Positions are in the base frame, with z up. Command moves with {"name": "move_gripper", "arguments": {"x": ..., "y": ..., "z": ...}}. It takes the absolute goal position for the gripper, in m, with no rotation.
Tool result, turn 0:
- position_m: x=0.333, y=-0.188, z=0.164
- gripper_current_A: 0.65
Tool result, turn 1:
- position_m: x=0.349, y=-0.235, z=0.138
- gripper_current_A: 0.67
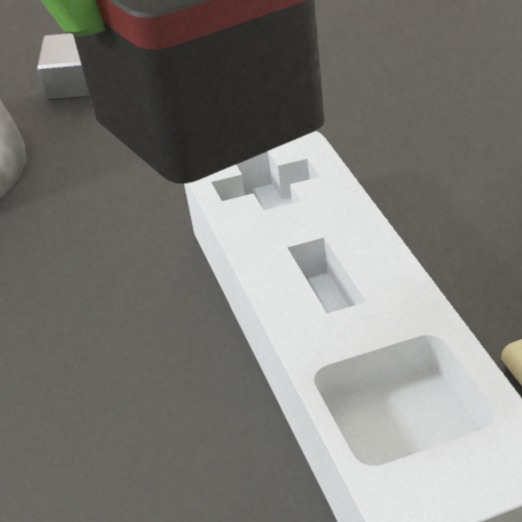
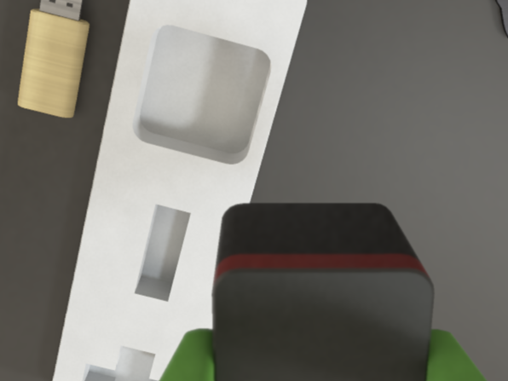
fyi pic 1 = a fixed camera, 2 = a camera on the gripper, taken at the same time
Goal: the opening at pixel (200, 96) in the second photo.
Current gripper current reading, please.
0.67 A
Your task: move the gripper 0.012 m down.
{"name": "move_gripper", "arguments": {"x": 0.349, "y": -0.235, "z": 0.126}}
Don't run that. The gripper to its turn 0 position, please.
{"name": "move_gripper", "arguments": {"x": 0.333, "y": -0.188, "z": 0.164}}
